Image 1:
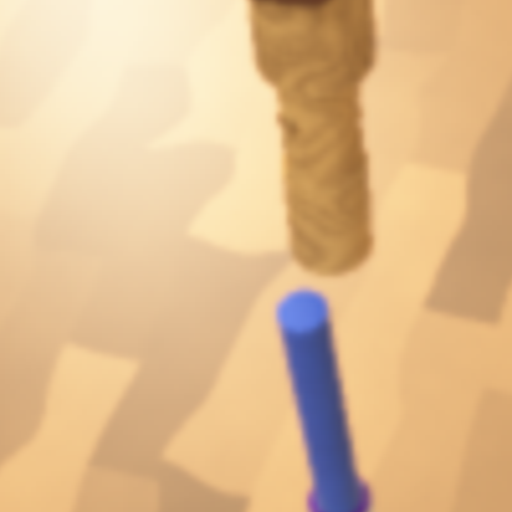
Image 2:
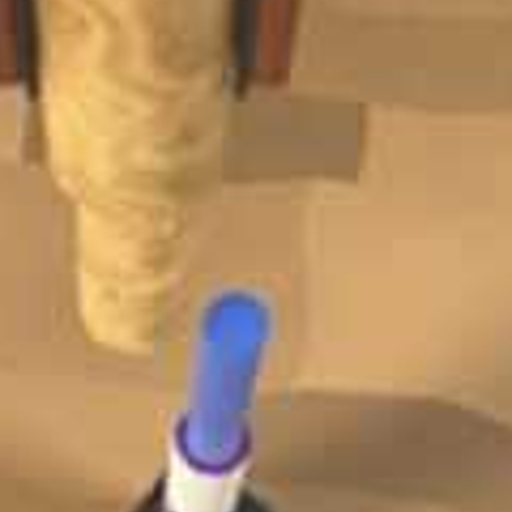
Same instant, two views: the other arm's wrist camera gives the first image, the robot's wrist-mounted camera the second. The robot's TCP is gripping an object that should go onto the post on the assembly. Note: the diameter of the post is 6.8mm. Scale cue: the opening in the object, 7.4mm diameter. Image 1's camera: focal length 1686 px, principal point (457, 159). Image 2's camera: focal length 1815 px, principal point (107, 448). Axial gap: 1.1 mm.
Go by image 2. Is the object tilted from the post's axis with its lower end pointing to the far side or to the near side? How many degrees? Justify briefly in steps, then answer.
If it were straight, the object would be seen about 19° from end-on
It's seen about 22° from end-on
Its rear end leans 22 - 19 = 3° to the far side, so its lower end points to the near side
Final answer: near side, 3°

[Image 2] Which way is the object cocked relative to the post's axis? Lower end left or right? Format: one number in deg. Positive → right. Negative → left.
1

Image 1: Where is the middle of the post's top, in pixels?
(302, 310)

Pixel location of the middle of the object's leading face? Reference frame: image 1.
(331, 245)

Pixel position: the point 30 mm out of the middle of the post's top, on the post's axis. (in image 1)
(271, 150)

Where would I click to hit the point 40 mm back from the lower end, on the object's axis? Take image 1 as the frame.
(312, 21)

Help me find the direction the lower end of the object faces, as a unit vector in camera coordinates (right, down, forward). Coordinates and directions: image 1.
[0.00, 0.68, 0.73]

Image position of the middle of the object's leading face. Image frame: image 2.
(135, 303)

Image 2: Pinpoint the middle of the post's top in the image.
(236, 323)

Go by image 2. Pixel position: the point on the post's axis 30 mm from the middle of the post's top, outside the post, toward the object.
(259, 212)

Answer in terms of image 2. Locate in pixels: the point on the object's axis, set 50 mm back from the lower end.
(135, 49)

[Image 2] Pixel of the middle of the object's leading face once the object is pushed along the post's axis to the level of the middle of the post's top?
(134, 306)

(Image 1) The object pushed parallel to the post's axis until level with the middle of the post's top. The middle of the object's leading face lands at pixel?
(332, 251)
